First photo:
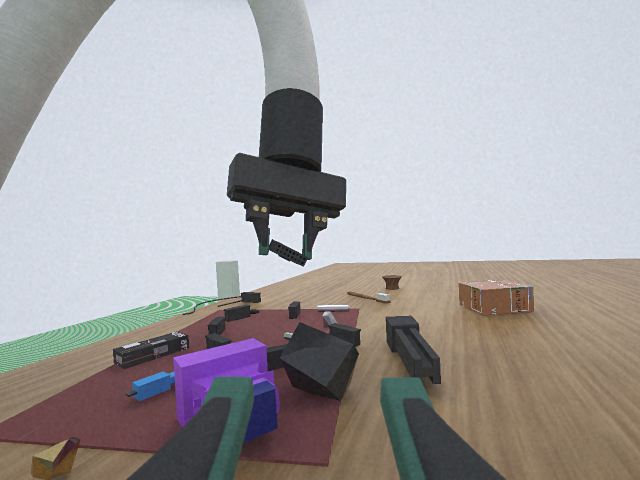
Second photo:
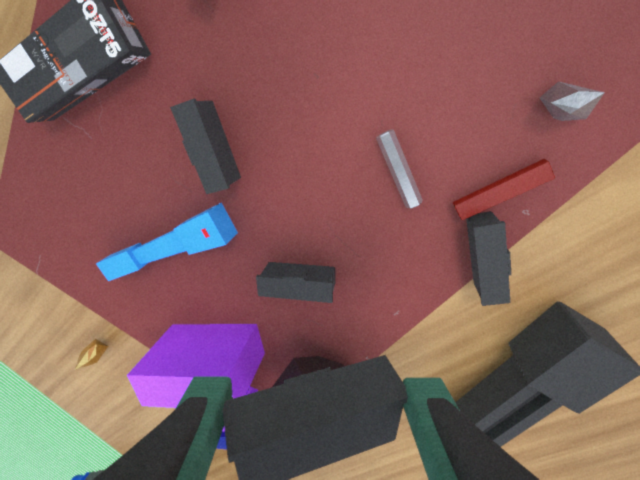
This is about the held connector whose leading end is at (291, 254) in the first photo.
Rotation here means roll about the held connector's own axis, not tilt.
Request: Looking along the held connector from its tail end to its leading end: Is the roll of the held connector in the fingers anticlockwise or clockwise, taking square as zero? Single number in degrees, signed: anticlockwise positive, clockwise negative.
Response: 19
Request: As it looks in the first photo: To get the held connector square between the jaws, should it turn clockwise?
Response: no
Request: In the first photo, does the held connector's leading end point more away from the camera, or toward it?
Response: toward
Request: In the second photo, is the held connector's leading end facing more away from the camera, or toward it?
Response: away
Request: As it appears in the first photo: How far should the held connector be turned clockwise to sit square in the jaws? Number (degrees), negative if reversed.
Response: -19
